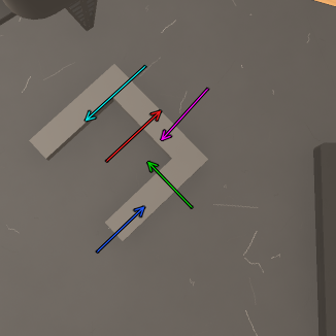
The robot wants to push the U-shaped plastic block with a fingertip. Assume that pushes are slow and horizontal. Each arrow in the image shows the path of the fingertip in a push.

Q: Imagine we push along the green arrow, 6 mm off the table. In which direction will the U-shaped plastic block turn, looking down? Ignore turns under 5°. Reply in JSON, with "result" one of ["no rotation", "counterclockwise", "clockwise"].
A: {"result": "no rotation"}
